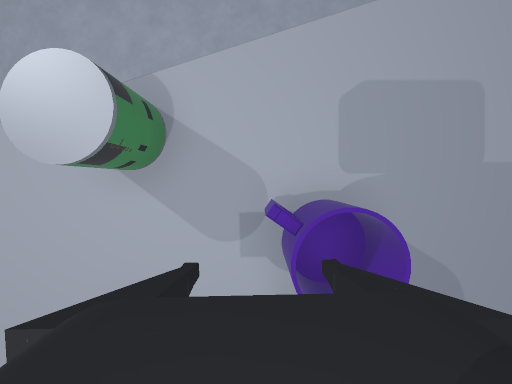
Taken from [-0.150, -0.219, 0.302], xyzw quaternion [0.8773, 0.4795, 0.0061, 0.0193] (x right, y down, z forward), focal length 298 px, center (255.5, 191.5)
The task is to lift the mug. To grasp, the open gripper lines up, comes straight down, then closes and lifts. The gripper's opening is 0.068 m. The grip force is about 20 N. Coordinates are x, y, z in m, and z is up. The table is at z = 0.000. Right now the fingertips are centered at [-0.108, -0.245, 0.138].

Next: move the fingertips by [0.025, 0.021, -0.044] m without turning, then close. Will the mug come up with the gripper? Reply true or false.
false

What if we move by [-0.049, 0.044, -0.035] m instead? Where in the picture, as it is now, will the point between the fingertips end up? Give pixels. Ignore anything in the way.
[276, 155]

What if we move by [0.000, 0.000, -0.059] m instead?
[259, 245]

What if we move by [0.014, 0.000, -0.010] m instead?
[273, 283]

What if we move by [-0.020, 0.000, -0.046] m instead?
[244, 225]

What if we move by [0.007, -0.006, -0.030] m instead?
[258, 268]

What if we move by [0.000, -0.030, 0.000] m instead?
[215, 297]

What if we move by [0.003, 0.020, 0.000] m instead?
[293, 254]

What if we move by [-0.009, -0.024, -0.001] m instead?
[216, 277]
